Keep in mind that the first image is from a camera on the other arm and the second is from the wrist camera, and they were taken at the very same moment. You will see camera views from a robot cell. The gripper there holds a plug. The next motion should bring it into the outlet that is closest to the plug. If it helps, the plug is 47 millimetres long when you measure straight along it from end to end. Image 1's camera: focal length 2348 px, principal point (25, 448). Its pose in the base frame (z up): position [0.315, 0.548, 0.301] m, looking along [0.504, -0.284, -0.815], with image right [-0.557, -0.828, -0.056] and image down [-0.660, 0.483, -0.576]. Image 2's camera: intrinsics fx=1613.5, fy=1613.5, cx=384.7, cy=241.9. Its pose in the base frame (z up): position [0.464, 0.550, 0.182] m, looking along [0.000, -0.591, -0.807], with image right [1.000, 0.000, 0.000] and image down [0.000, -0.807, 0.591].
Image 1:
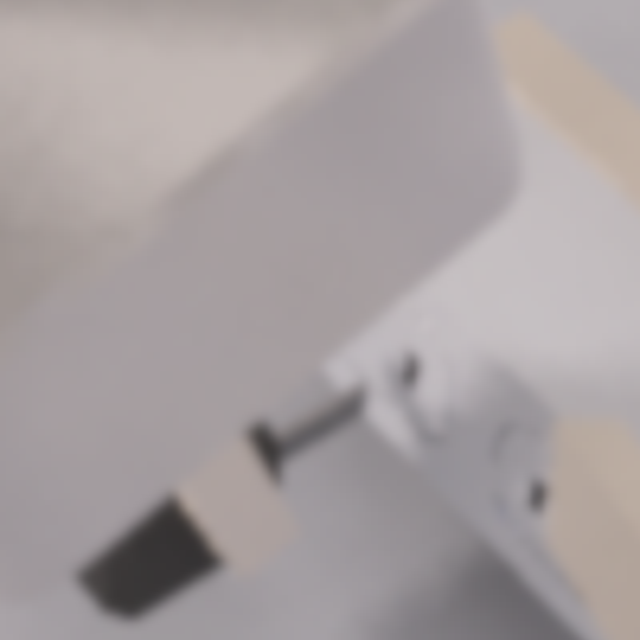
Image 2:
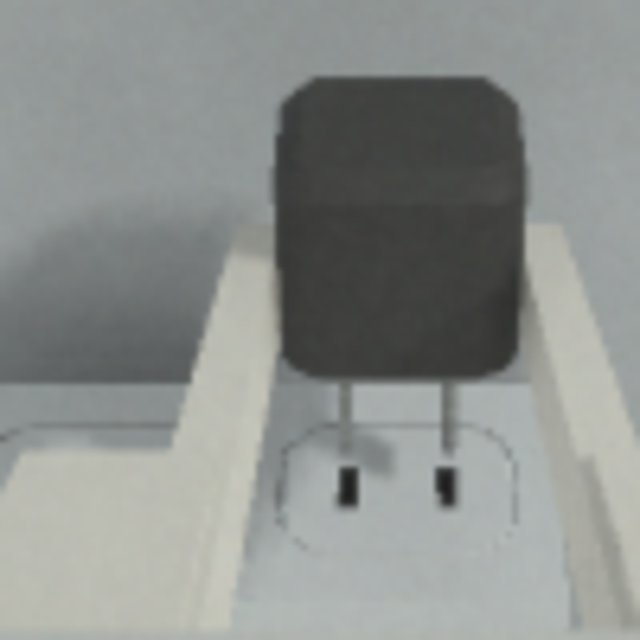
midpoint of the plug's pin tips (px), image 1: (337, 366)
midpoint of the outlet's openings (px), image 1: (383, 341)
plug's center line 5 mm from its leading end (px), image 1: (309, 383)
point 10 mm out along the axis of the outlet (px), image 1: (328, 374)
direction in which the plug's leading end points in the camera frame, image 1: [0.83, -0.48, 0.28]
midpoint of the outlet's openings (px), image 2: (397, 486)
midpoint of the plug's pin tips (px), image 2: (397, 442)
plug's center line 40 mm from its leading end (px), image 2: (399, 176)
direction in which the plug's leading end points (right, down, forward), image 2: [0.00, 0.81, 0.59]
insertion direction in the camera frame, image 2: [0.00, 0.81, 0.59]
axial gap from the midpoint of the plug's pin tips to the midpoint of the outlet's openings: 0.0084 m
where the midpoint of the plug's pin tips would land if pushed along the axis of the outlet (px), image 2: (397, 490)
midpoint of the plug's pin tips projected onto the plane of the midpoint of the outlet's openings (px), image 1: (383, 338)

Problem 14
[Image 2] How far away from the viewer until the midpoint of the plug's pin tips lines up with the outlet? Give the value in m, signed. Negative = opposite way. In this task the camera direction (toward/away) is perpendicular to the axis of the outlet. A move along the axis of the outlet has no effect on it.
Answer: +0.0006

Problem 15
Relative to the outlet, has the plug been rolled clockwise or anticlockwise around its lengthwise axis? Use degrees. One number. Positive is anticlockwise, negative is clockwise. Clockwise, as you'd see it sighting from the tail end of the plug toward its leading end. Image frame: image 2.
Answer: 0

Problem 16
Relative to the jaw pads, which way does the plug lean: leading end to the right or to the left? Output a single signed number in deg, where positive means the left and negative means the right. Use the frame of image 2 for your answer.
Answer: 0
